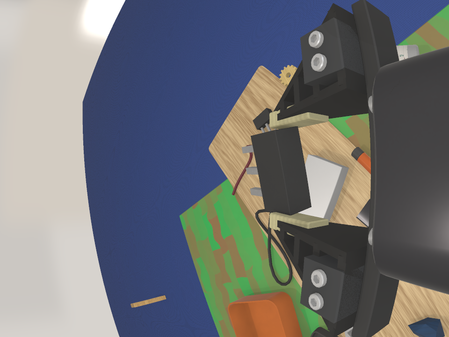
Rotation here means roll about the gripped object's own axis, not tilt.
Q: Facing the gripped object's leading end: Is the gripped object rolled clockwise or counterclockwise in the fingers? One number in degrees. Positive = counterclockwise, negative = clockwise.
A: -13

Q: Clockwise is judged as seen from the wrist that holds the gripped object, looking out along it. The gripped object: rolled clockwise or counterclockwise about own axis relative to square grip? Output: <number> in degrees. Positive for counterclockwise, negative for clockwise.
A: 13
